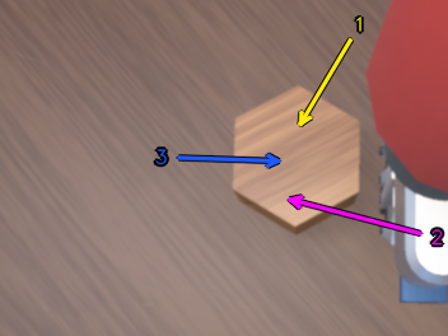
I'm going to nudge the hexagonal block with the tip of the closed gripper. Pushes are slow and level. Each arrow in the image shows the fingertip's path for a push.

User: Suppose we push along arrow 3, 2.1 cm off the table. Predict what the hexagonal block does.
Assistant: It slides along with almost no turn.
